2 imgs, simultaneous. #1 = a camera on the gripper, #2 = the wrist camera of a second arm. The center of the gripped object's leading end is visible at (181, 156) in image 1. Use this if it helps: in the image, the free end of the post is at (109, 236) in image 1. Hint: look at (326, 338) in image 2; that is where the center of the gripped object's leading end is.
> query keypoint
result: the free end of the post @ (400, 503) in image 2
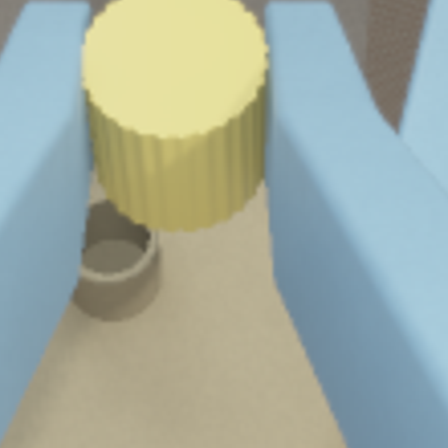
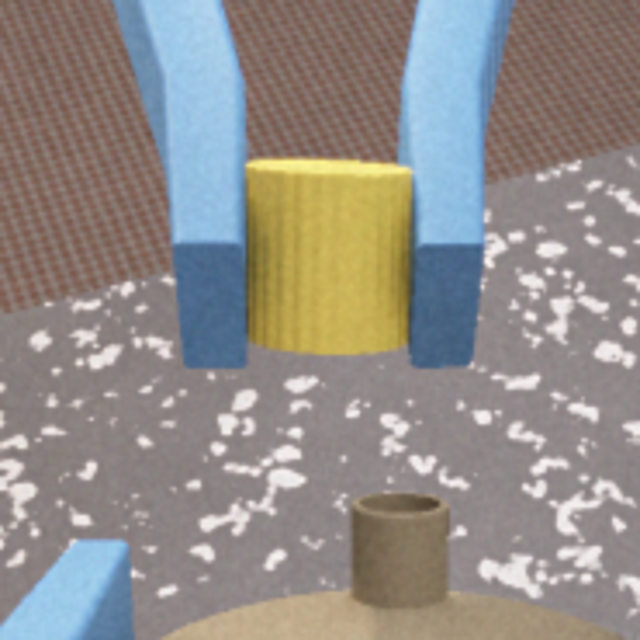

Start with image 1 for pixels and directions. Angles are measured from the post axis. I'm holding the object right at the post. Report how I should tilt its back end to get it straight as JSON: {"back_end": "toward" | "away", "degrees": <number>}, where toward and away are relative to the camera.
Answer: {"back_end": "toward", "degrees": 3}
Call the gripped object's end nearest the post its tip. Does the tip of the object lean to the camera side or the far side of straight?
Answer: It leans to the camera side, by 3°.
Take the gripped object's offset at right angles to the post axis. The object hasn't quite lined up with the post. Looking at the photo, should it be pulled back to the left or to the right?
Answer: It should be pulled back to the left.
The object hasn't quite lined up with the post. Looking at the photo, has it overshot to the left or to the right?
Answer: It has overshot to the right.
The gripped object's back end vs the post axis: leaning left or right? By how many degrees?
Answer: Left, 1 degree
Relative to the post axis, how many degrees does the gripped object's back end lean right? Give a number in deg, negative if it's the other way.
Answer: -1
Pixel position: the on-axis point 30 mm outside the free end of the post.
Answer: (91, 86)
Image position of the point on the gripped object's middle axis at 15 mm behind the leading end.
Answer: (174, 67)
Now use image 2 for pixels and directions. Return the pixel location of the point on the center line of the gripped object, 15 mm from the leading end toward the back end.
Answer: (329, 184)
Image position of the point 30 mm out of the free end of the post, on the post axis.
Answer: (403, 203)
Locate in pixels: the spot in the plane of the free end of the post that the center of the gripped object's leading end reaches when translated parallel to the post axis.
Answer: (326, 503)
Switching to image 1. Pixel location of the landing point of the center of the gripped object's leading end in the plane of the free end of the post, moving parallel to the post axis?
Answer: (183, 235)
